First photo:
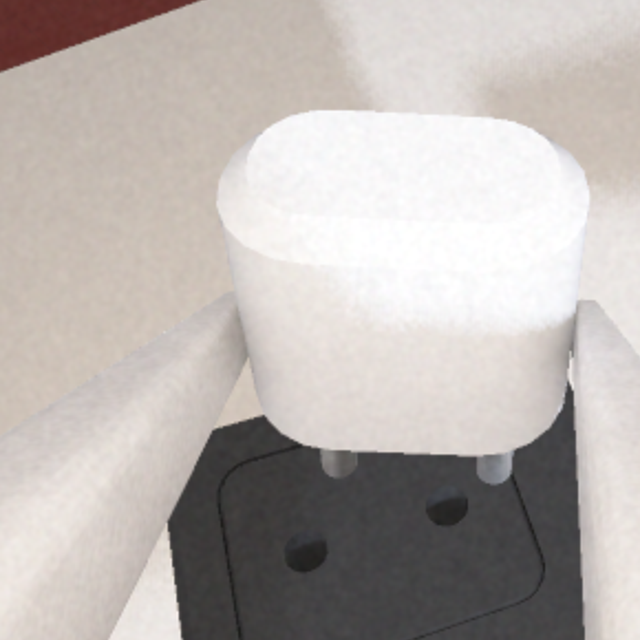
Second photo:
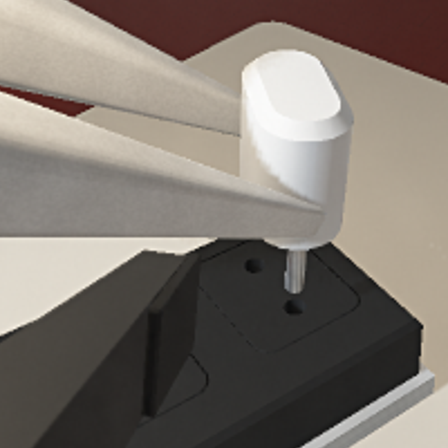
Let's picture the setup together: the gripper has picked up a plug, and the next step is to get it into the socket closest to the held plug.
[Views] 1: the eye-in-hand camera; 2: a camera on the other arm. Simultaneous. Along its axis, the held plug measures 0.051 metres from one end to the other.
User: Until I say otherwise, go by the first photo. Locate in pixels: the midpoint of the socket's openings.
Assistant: (377, 528)
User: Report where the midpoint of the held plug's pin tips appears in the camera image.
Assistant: (417, 467)
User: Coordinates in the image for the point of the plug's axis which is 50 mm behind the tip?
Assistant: (405, 170)
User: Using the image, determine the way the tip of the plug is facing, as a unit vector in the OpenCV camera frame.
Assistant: [-0.06, 0.73, 0.68]
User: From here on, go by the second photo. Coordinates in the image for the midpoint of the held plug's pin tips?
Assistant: (285, 260)
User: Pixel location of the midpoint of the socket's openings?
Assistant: (274, 285)
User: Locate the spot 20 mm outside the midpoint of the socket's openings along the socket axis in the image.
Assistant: (271, 225)
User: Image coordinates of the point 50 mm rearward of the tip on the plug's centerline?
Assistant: (297, 86)
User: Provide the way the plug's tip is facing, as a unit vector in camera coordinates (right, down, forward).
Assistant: [-0.11, 0.82, 0.57]
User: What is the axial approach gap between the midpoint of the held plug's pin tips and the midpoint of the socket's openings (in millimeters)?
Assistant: 13 mm
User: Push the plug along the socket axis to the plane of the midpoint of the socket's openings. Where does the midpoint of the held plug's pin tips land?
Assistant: (286, 299)
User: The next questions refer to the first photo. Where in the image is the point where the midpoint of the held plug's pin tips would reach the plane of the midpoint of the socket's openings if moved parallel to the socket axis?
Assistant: (423, 515)
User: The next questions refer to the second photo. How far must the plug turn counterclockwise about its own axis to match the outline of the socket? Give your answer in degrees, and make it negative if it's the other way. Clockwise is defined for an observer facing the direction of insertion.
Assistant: 20
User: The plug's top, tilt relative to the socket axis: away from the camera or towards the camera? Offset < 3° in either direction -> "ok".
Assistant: ok
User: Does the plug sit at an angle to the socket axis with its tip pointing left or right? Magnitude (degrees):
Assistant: Left, 5°
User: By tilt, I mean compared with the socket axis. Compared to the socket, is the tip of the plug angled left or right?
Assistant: Left.
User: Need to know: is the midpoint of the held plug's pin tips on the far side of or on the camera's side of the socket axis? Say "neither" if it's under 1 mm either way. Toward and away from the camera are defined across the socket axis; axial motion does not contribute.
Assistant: Camera's side
